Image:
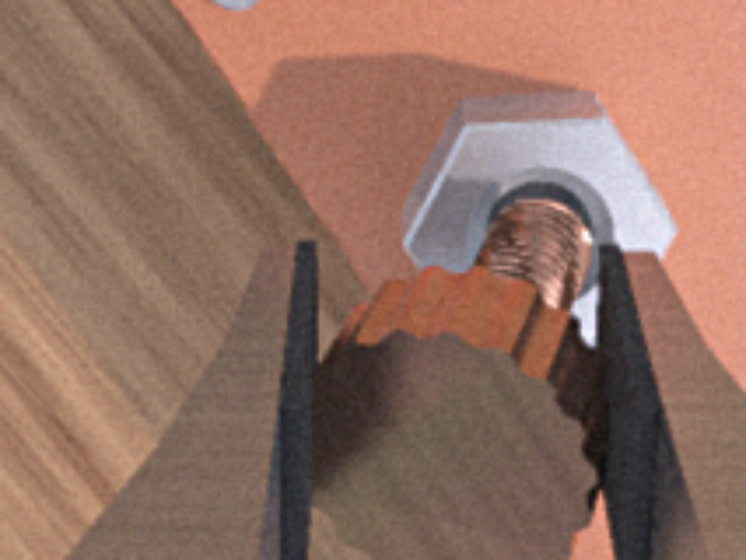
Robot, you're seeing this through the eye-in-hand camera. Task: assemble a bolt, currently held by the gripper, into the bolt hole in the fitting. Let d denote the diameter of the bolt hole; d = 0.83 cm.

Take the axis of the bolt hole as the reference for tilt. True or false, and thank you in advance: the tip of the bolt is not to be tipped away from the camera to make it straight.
False

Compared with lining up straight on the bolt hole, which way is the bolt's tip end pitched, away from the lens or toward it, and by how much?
Toward the lens, 7°

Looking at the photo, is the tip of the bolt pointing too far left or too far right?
It's pointing too far right.

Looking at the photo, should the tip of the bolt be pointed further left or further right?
It should be pointed further left.
